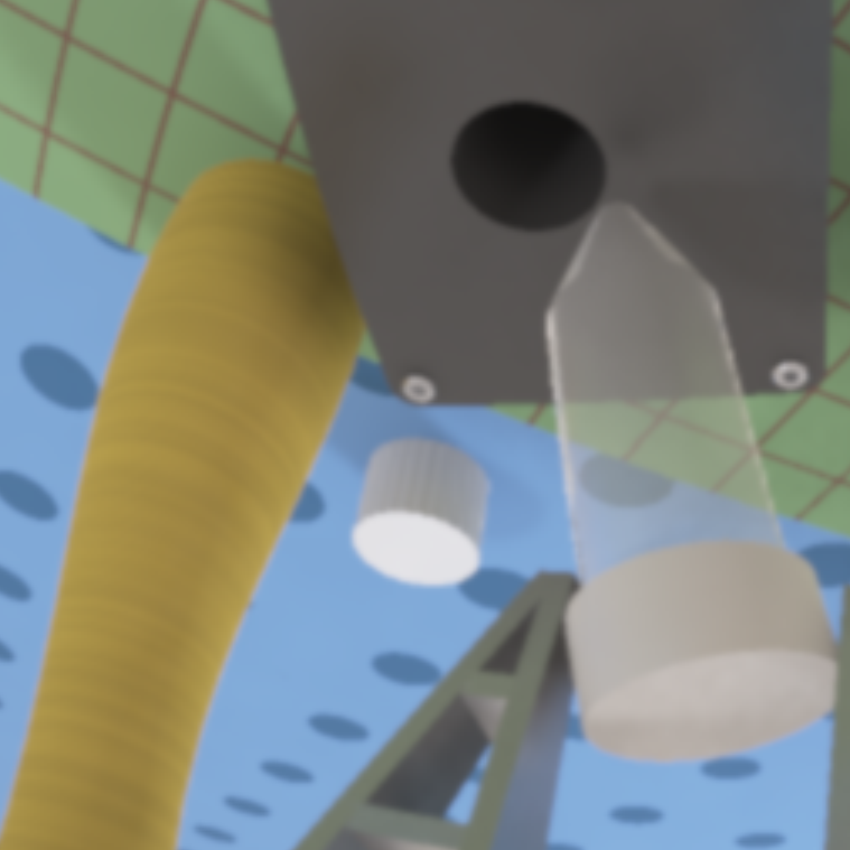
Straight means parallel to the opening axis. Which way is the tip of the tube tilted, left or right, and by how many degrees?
Left, 10 degrees

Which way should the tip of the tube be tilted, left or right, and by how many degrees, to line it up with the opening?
Right, 10 degrees

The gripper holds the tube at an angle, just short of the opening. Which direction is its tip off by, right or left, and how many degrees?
Left, 10 degrees

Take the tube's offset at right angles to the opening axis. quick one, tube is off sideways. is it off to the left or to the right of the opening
to the right
